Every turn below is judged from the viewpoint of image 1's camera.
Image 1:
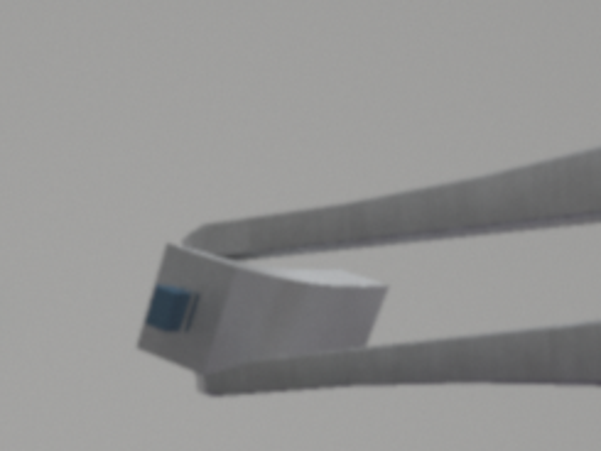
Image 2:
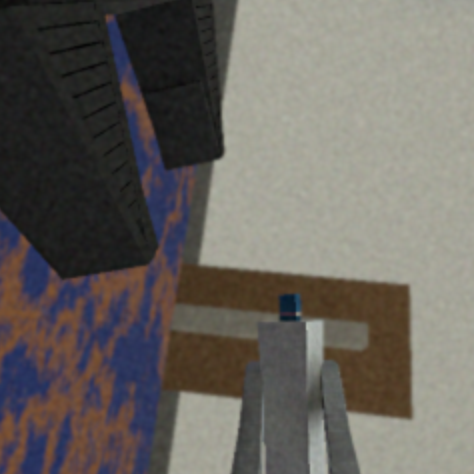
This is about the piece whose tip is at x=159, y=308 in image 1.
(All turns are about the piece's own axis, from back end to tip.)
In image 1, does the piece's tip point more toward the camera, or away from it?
Toward

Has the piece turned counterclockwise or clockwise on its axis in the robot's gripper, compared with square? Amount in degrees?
26° clockwise
